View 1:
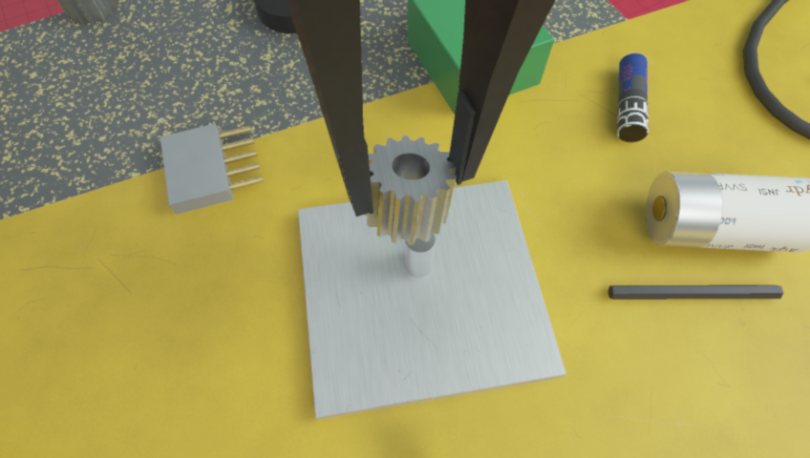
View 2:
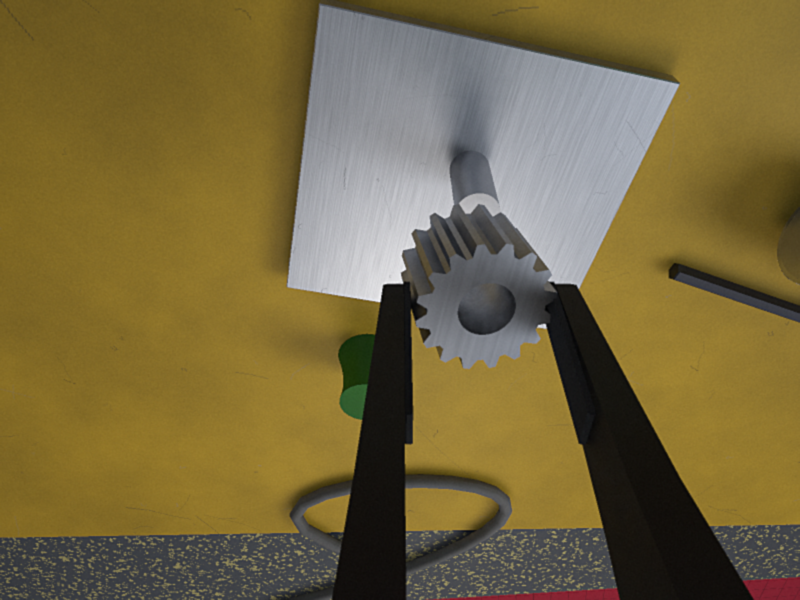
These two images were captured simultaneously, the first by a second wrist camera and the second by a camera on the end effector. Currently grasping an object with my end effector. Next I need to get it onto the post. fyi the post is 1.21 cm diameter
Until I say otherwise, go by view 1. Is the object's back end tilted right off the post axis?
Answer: yes

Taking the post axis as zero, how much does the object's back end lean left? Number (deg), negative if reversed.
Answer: -3.5

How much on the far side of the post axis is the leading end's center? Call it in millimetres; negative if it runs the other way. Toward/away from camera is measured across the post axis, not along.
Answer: -1.7

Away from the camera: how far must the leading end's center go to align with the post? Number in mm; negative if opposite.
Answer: 1.7

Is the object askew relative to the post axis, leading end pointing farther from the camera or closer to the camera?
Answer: closer

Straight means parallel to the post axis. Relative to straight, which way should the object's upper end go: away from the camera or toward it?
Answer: Its upper end should go toward the camera.

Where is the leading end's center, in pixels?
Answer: (405, 211)

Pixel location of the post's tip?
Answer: (420, 238)

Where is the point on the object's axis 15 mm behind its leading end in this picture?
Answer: (409, 181)

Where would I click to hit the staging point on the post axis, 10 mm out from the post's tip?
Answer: (421, 226)

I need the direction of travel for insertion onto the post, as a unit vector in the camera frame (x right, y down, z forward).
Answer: [-0.01, 0.46, 0.89]

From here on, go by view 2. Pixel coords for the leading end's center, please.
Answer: (462, 263)

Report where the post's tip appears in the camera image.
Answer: (477, 213)

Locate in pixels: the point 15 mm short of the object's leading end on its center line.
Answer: (478, 293)

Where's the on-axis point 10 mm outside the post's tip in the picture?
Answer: (481, 233)

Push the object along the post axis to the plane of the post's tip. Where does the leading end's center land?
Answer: (455, 210)

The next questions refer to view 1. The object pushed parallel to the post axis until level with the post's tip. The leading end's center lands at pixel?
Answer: (405, 241)

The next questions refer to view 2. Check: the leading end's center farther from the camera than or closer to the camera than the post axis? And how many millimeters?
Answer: 2.1 mm closer

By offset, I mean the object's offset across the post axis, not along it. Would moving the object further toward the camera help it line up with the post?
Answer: No
